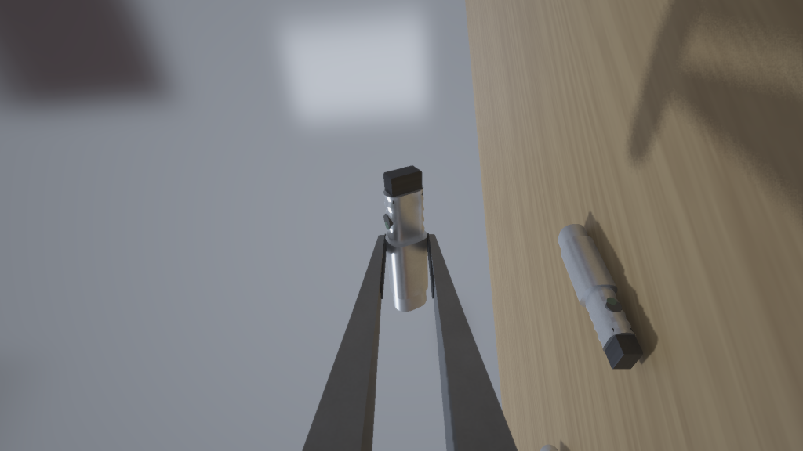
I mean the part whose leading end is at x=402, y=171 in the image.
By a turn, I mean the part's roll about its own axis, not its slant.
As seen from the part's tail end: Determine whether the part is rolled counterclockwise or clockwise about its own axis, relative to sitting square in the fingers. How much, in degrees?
Clockwise, 28°
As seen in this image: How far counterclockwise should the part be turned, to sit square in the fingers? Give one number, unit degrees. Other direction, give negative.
-28
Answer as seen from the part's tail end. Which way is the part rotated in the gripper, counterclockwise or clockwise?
Clockwise
